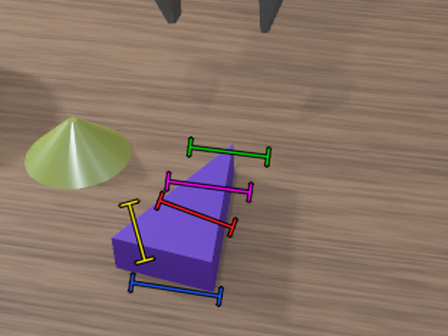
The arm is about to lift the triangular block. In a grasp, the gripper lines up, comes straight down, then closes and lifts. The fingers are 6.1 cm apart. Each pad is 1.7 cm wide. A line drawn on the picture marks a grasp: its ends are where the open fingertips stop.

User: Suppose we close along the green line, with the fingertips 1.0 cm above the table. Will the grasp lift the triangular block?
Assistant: No.
